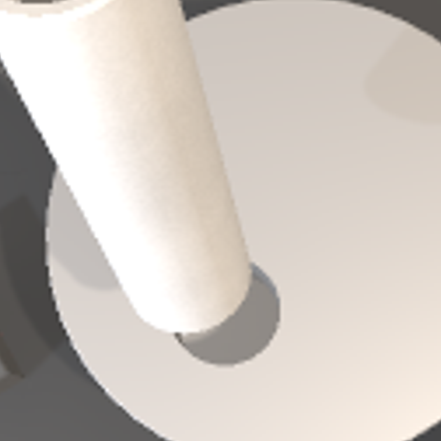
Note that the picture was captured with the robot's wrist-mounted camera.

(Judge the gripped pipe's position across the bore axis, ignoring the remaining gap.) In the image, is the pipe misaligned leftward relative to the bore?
Yes
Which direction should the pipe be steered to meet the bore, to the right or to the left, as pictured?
It should be steered to the right.
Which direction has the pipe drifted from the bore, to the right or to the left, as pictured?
It has drifted to the left.
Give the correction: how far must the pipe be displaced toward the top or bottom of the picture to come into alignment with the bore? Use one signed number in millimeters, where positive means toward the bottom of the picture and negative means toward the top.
+2.0 mm
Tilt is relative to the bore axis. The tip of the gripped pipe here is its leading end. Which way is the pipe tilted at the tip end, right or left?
Right
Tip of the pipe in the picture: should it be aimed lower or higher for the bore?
higher
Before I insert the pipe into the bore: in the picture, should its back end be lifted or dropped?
Dropped
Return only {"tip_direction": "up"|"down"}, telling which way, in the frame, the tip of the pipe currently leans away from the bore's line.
{"tip_direction": "down"}
